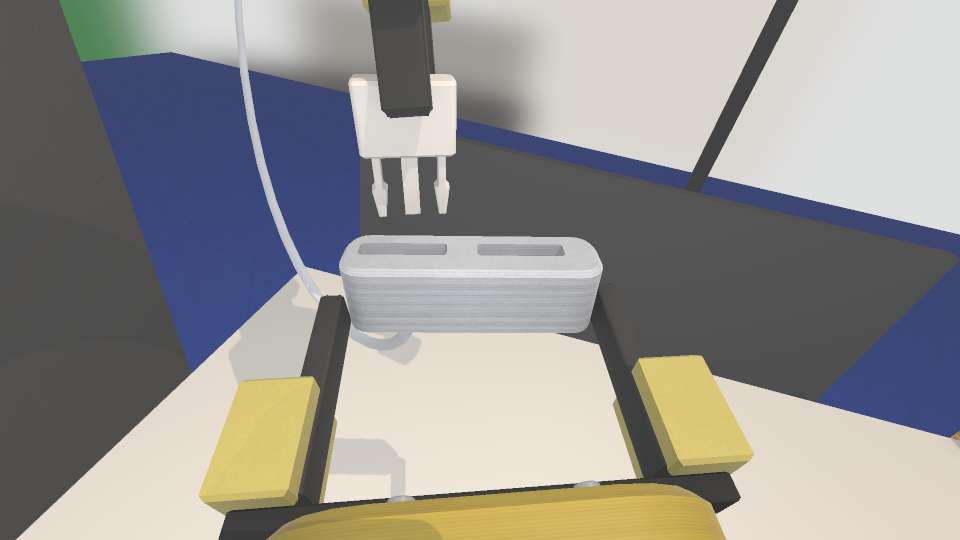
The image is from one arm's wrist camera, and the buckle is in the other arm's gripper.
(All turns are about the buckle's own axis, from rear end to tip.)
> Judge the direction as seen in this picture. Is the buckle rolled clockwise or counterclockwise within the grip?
counterclockwise
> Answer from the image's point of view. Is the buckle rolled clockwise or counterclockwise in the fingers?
counterclockwise
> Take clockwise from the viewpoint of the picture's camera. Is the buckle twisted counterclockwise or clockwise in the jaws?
counterclockwise
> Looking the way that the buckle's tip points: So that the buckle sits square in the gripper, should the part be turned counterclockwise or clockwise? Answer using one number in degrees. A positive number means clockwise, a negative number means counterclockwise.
10
